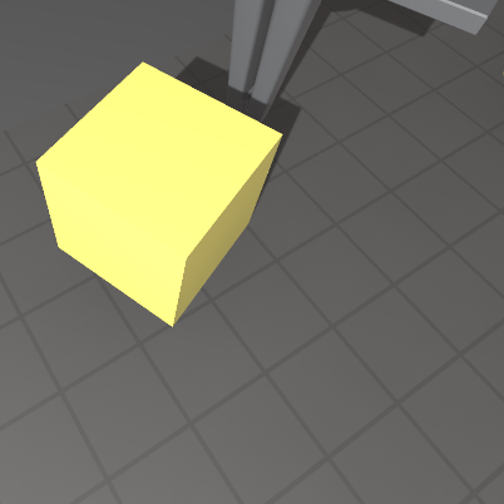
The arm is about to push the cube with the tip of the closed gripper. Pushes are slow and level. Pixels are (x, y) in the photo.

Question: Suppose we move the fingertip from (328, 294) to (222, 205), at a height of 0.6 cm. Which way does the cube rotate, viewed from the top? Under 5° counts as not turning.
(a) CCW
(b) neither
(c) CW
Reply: a
